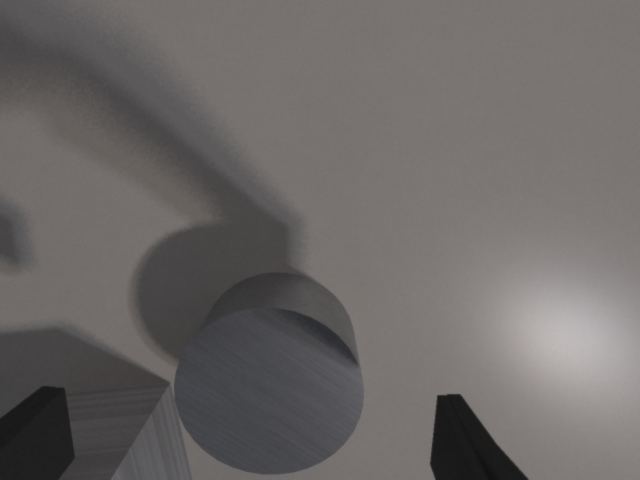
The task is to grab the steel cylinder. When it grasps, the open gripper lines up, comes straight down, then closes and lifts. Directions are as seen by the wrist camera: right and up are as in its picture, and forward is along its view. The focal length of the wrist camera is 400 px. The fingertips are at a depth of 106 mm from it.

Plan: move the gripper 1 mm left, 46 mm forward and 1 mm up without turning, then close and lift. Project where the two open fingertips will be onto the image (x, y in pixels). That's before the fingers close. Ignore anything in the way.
(144, 365) and (397, 370)

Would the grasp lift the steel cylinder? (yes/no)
yes

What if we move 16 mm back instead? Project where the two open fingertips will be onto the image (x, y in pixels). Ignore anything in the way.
(25, 456) and (453, 464)

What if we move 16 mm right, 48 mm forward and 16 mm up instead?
(189, 324) and (438, 329)
